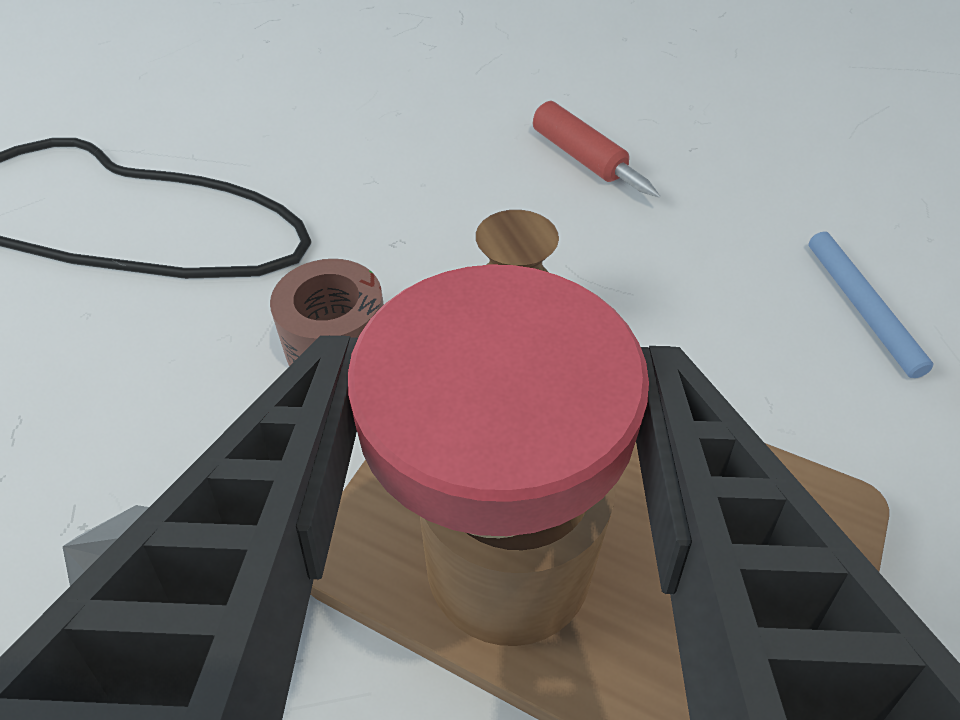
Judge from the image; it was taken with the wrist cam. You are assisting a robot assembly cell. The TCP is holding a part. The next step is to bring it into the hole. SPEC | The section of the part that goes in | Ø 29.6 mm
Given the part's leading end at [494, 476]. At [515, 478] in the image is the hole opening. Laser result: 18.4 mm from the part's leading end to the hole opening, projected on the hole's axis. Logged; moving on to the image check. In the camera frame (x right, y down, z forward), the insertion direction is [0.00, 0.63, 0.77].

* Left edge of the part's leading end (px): [428, 472]
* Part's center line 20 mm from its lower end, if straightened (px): [496, 408]
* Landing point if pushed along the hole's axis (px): [492, 526]

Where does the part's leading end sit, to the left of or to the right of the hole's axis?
Left

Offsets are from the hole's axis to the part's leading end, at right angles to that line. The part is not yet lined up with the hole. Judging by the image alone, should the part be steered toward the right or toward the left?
Toward the right

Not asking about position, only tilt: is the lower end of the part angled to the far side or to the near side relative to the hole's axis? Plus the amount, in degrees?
0 degrees

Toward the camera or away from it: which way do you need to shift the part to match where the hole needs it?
Away

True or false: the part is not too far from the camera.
True
